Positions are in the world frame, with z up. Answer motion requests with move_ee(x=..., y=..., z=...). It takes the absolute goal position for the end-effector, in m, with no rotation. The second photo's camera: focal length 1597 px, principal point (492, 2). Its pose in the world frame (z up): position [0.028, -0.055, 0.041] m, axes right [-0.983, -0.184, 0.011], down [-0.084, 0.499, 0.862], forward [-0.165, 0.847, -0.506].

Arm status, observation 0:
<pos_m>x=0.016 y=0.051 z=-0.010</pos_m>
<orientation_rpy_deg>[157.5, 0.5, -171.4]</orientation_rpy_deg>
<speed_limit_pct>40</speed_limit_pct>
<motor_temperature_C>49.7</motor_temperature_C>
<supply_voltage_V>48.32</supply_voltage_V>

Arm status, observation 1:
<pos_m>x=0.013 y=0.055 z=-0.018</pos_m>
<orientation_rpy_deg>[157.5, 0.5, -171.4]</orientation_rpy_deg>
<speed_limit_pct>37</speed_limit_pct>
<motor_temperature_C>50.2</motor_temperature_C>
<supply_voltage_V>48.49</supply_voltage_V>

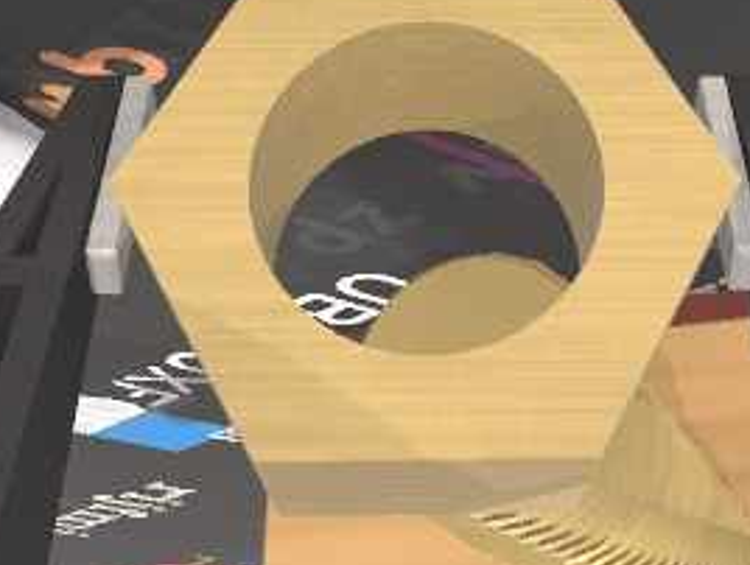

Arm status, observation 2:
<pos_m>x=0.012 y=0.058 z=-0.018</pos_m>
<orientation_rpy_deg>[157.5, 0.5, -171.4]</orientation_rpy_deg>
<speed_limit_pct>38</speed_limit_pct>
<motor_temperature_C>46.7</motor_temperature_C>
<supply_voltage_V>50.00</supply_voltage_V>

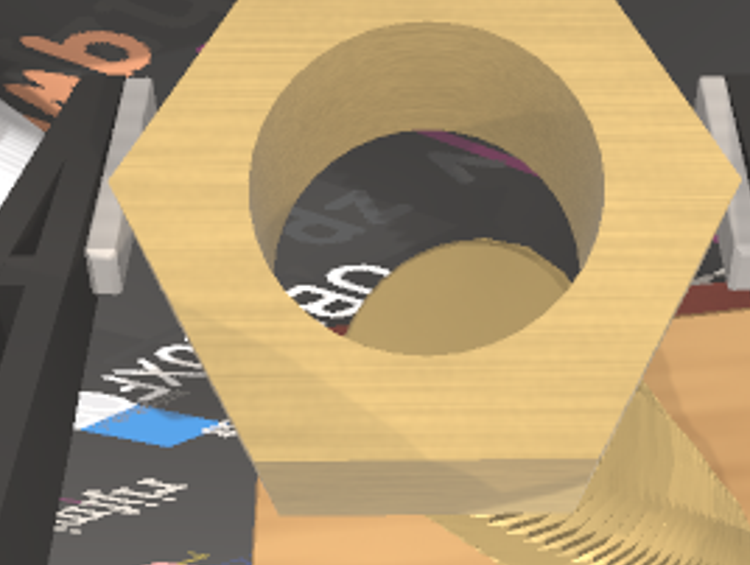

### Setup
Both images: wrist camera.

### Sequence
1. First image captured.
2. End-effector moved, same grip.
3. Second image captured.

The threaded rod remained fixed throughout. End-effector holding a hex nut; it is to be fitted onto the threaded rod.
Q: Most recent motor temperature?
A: 46.7 C

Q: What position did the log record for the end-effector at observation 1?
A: x=0.013 y=0.055 z=-0.018

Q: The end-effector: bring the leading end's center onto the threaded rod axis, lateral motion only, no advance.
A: move_ee(x=0.012, y=0.058, z=-0.013)
